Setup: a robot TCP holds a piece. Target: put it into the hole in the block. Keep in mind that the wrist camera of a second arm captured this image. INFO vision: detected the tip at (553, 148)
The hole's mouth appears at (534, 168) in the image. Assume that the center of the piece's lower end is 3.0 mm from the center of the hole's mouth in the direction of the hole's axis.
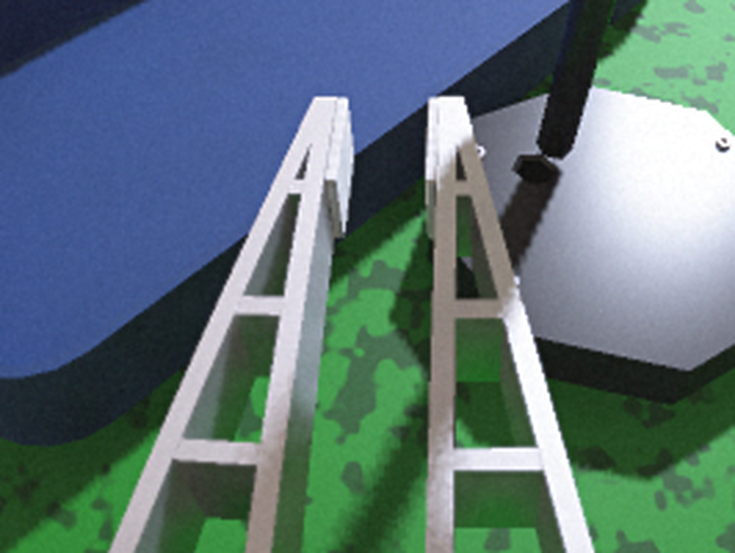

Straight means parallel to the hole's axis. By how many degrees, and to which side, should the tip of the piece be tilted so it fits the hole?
2° to the right
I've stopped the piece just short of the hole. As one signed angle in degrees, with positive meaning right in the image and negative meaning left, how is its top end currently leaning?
2°
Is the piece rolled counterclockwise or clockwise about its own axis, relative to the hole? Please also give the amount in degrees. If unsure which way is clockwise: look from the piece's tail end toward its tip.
clockwise, 20°
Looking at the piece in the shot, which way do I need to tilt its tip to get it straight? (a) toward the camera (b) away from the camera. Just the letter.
a
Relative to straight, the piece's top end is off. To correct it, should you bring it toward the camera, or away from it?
away
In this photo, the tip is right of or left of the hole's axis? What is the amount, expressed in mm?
right, 3.3 mm
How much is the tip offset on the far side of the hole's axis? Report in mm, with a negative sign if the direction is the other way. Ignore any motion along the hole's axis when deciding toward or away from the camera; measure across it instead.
5.0
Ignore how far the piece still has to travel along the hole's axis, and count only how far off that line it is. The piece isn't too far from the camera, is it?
Yes, it is.
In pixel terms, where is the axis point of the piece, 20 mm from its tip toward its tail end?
(570, 86)
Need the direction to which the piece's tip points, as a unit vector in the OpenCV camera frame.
[-0.12, 0.69, 0.72]
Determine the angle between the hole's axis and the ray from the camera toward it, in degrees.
47°
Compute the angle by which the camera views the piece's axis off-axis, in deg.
44°
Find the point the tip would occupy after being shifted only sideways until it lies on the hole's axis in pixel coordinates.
(536, 159)
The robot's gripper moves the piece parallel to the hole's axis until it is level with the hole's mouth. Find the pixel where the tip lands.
(551, 157)
